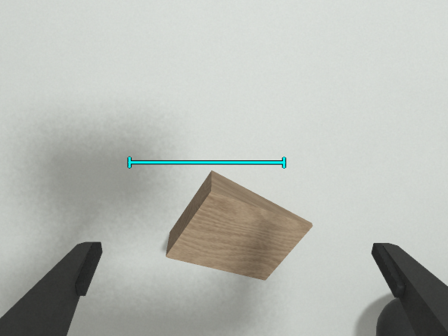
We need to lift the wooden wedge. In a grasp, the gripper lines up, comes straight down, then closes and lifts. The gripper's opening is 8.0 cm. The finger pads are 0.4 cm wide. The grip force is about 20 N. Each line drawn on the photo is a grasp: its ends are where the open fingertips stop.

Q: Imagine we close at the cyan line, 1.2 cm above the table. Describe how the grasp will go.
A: The fingers miss it, and close on air.
